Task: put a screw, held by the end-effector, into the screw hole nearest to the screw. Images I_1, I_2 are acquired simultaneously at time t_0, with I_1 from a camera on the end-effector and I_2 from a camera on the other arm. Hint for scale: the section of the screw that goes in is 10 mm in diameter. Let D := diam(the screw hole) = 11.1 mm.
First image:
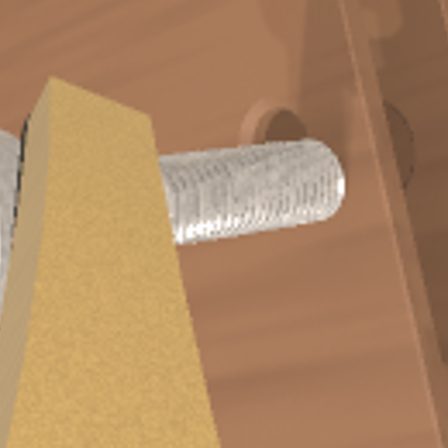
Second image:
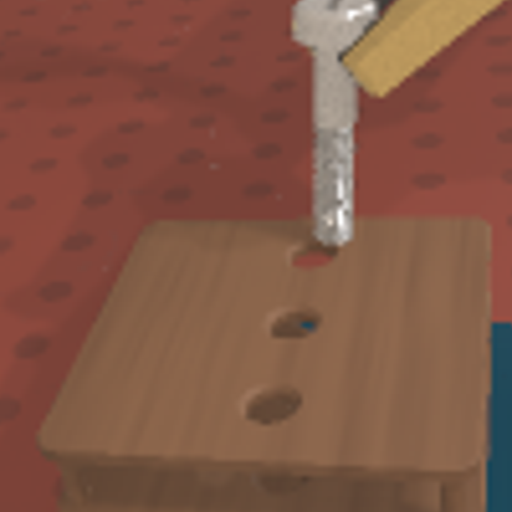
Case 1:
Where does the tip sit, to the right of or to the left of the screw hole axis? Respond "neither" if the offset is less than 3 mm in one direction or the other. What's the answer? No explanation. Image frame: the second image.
Right
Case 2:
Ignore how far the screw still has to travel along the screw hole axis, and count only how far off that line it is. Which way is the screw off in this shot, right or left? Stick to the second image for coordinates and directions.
It's off to the right.
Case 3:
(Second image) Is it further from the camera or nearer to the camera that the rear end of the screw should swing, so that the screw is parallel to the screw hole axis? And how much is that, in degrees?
Nearer, 3°
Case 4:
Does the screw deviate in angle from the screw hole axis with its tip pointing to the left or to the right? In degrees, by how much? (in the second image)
Left, 5°
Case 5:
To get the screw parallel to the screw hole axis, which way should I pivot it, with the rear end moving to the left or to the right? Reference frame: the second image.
Left
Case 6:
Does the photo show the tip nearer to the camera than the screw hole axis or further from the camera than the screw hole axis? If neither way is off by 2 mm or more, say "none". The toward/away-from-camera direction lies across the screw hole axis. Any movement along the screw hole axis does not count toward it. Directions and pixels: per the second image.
Further
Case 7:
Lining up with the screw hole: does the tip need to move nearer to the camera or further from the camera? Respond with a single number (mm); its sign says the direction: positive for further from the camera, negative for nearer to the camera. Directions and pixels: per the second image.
-6.2
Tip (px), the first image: (315, 179)
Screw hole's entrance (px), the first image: (273, 150)
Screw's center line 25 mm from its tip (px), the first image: (181, 198)
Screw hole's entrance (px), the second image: (311, 253)
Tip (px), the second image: (334, 236)
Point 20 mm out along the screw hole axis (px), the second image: (303, 185)
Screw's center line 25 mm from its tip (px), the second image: (334, 147)
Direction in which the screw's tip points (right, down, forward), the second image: [0.06, 0.85, 0.52]
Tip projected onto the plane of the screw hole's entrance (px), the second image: (334, 238)
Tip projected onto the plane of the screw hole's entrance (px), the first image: (319, 179)
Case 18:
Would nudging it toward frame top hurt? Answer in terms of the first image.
No
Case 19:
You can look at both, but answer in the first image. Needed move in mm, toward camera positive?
-8.1 mm
